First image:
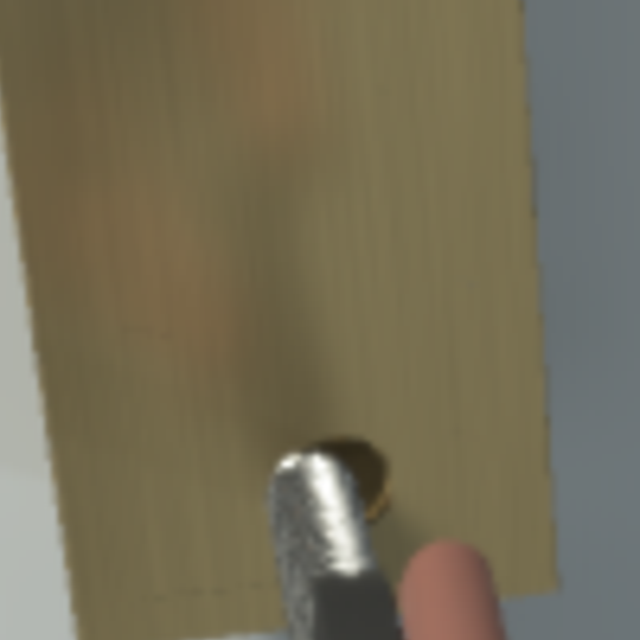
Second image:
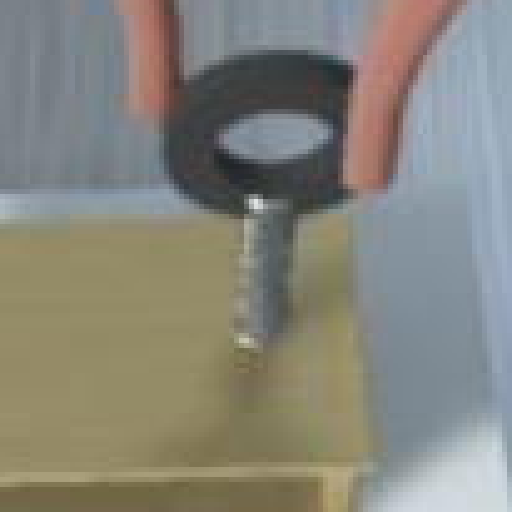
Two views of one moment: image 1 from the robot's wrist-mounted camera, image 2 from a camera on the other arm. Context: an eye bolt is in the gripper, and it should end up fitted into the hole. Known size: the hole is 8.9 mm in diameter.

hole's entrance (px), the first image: (340, 486)
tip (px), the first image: (310, 492)
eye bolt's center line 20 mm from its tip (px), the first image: (336, 610)
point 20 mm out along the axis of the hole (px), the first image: (369, 601)
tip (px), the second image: (259, 325)
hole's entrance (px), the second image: (266, 319)
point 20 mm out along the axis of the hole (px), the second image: (273, 240)
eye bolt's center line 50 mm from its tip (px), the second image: (277, 104)
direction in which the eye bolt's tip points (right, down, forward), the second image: [-0.03, 0.49, 0.87]
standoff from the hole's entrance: 3.0 mm
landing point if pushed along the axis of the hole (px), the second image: (258, 336)
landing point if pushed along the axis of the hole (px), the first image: (306, 476)
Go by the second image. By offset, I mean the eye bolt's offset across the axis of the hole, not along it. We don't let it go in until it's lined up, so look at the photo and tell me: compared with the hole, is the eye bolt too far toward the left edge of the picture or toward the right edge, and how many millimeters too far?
Toward the left edge, 1.0 mm
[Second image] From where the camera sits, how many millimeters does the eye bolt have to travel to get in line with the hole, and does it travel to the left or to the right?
1.0 mm, to the right
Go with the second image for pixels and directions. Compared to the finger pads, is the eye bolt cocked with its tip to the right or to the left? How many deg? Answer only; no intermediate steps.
0°
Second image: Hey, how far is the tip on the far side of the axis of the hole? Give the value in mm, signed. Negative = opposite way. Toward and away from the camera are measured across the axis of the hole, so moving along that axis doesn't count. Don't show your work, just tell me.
-3.0
